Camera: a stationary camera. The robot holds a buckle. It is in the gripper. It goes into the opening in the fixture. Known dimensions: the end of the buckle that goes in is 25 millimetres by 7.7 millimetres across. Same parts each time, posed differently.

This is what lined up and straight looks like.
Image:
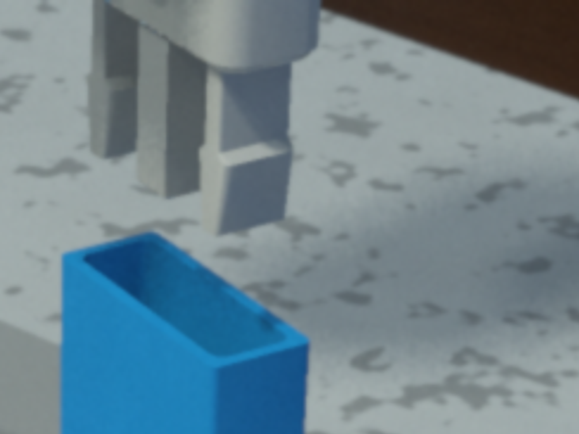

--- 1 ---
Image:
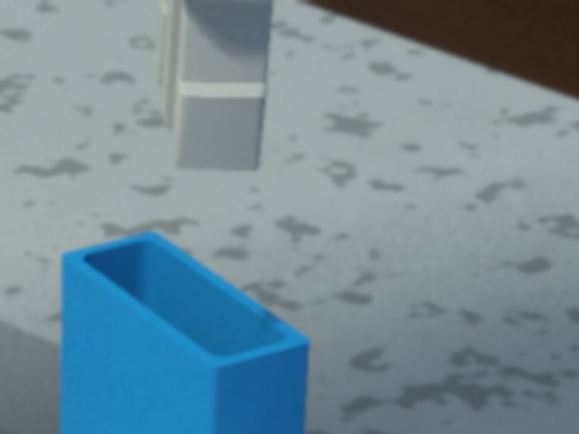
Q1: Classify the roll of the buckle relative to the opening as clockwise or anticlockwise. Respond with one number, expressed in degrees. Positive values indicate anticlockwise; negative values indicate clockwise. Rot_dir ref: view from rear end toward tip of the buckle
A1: -27
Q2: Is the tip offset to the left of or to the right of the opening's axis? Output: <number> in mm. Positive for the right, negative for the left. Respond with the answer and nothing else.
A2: 2
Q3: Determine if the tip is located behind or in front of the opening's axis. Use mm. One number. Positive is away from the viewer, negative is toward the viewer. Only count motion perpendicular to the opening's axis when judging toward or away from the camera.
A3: -3
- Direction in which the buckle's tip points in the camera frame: [-0.02, 0.84, 0.54]

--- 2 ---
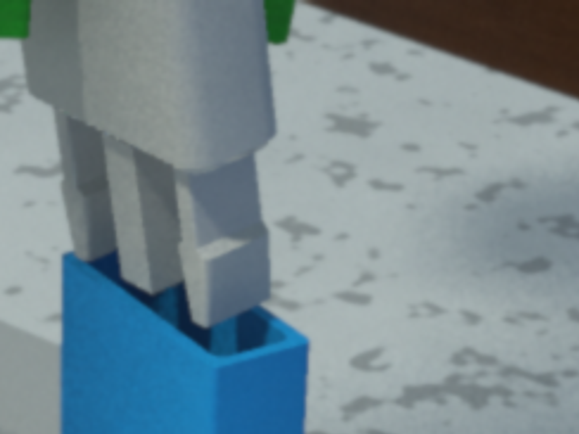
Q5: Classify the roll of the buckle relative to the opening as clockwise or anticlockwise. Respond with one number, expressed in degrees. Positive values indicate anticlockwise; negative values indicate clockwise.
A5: 3
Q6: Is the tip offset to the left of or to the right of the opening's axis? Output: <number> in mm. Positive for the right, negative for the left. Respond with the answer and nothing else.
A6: -1
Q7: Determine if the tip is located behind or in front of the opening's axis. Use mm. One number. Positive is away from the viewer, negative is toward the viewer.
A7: 2
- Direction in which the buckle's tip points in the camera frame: [0.16, 0.81, 0.56]

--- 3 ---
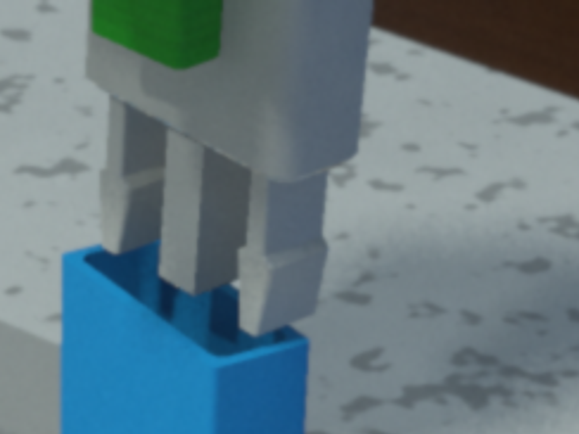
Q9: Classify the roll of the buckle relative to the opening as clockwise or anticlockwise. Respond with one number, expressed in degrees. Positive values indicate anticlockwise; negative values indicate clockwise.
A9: 9
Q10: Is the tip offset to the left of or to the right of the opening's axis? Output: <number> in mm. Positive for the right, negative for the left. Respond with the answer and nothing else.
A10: 2
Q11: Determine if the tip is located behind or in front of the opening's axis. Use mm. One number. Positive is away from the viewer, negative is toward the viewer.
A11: 0
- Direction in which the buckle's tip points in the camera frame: [-0.01, 0.81, 0.59]

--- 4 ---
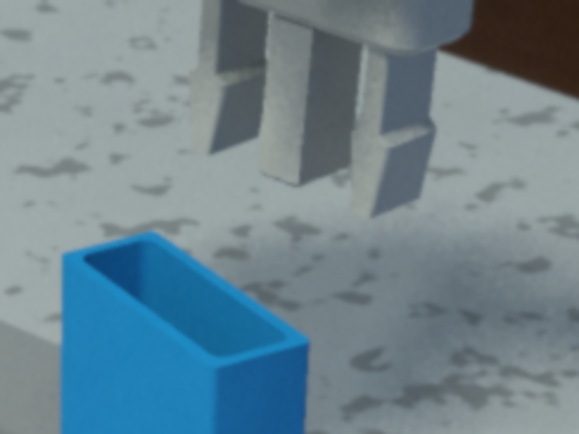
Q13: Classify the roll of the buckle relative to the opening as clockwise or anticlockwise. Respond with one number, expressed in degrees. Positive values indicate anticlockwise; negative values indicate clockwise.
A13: 16
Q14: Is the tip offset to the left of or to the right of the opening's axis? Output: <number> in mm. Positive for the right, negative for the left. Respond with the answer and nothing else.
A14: 11
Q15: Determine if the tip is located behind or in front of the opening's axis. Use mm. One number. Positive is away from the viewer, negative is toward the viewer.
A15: 7
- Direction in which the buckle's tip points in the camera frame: [-0.02, 0.84, 0.54]

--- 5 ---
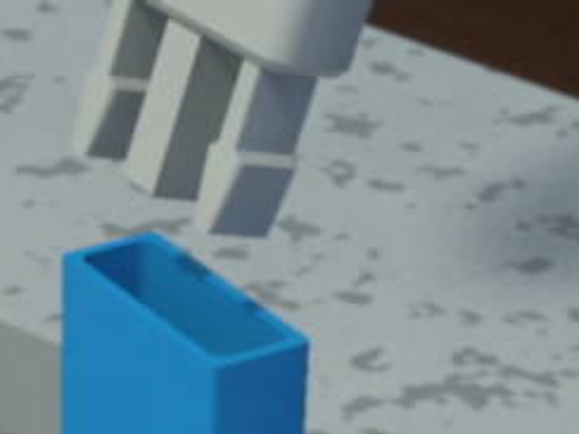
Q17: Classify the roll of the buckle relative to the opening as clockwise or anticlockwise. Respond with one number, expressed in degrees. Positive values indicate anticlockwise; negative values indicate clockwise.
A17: 4
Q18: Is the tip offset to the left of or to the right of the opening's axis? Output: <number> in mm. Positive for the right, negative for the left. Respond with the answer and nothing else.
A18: -2
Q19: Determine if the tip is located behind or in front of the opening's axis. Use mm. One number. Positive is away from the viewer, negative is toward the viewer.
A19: 3
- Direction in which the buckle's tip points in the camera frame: [-0.26, 0.88, 0.41]

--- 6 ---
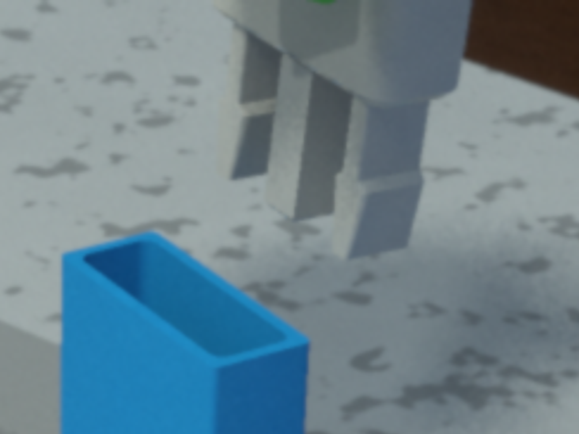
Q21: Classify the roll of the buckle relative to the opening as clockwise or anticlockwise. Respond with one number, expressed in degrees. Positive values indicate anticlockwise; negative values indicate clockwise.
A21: 1
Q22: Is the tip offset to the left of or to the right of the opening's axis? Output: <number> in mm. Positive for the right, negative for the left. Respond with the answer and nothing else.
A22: 12
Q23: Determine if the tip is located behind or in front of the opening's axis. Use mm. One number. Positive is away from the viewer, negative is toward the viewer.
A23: 15
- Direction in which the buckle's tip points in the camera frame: [-0.05, 0.83, 0.55]

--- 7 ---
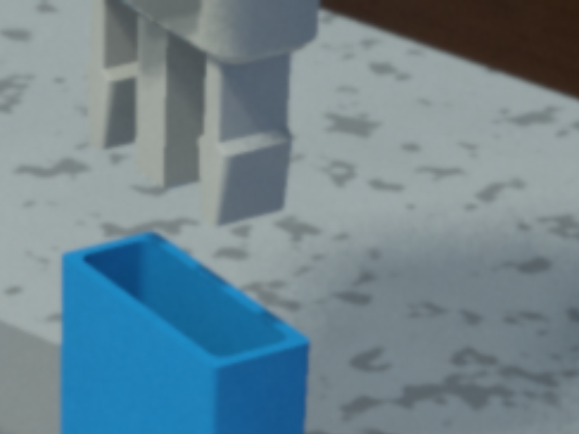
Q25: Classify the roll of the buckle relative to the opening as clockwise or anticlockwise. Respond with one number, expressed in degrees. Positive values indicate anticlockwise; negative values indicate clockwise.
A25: 0
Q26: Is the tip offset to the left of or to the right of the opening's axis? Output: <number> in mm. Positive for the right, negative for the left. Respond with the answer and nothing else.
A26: 0
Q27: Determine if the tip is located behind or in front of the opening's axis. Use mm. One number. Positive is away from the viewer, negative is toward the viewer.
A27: 0
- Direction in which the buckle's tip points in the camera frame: [0.02, 0.83, 0.56]
